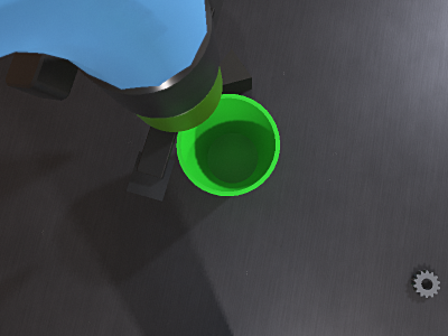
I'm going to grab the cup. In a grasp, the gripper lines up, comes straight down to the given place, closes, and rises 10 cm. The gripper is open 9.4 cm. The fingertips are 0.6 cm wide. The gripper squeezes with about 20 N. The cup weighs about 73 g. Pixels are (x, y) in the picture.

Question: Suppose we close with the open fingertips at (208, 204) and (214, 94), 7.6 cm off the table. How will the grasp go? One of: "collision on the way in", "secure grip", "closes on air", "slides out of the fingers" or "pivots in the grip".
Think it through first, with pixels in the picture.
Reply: Way in: clear.
The fingers overlap it by 1.9 cm from their tips.
Width at the pads: 7.8 cm
Once gripped, the pads press on it about 10° from head-on.
Weight: about 73 g
Center of mass: (231, 152), 1.5 cm horizontally from the middle of where it's gripped
The pads can hold that.
Answer: secure grip
